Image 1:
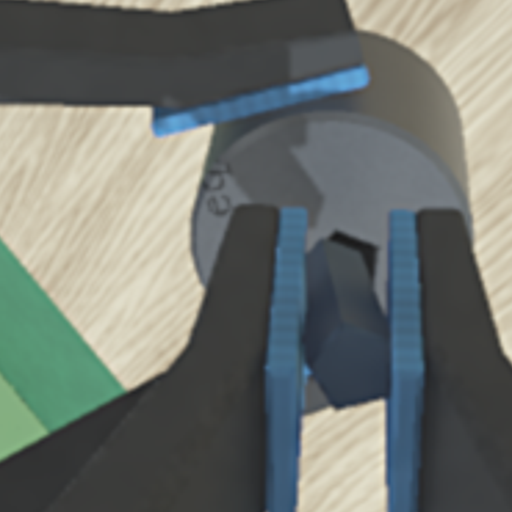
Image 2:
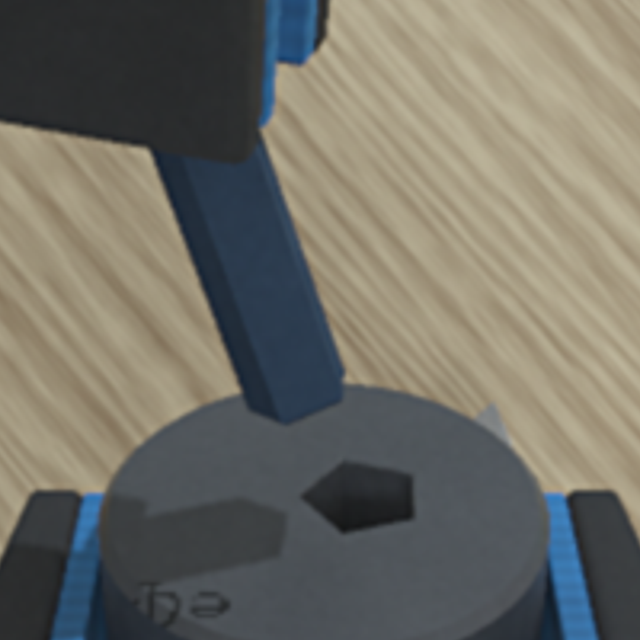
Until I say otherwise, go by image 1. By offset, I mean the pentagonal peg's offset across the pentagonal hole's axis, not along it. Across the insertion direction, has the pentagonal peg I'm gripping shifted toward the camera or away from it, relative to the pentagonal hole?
It has shifted toward the camera.

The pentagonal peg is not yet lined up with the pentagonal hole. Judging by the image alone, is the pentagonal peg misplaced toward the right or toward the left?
Toward the left

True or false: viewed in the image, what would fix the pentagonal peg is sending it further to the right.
True

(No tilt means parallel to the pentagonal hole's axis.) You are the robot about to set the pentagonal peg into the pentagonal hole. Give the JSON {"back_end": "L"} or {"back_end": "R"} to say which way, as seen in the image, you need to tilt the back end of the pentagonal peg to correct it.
{"back_end": "L"}

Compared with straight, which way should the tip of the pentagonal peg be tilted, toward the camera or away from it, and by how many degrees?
Toward the camera, 20°

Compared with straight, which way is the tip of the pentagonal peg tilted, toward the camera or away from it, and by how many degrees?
Away from the camera, 20°
